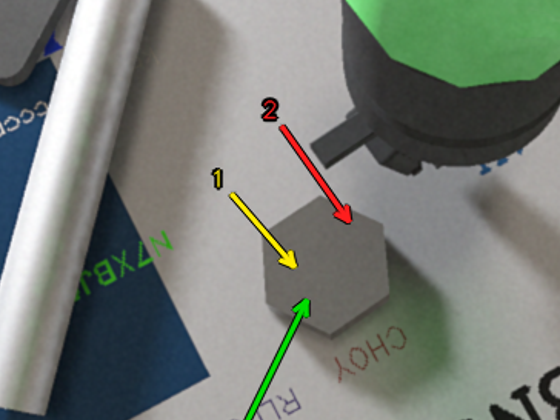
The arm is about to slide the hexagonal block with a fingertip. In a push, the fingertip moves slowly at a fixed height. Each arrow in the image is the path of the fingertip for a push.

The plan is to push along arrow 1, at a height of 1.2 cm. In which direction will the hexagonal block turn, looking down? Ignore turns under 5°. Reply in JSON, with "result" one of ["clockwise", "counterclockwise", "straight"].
{"result": "counterclockwise"}
